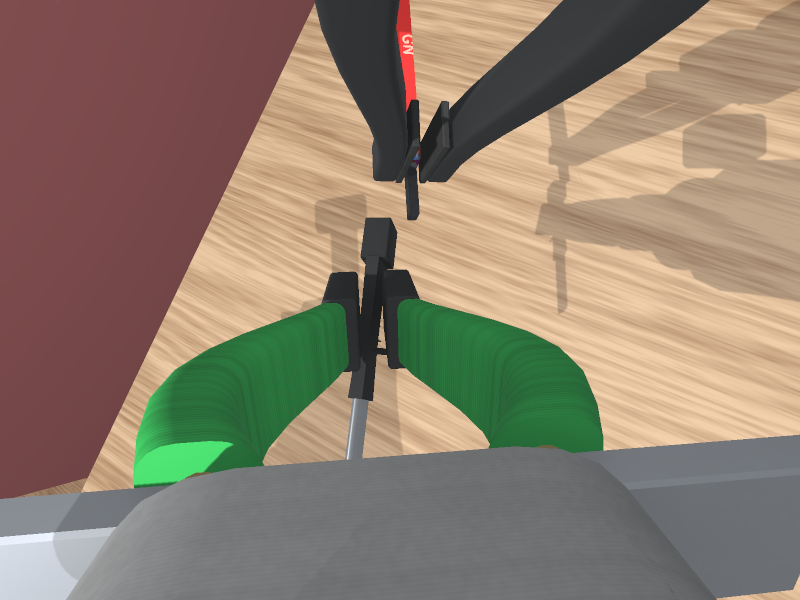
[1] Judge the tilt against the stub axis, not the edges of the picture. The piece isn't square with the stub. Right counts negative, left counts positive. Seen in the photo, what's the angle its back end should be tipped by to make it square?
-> -8.9°
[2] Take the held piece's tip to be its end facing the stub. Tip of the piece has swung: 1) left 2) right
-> 2
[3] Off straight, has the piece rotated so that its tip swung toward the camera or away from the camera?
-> Away from the camera
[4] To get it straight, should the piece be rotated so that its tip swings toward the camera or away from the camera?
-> Toward the camera
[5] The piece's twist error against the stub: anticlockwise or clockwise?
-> The twist error is anticlockwise.
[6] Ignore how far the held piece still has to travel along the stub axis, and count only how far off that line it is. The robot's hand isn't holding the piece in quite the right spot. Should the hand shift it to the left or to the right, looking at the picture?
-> It should shift it to the right.
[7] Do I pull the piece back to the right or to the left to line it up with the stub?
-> right
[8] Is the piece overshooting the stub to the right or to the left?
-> left
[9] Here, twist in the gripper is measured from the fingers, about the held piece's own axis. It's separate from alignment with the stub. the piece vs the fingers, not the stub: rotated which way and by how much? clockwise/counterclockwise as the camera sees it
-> counterclockwise, 14.4°
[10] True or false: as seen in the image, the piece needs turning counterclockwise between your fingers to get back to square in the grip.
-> False
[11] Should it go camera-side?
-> No.
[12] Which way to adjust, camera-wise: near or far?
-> Far.
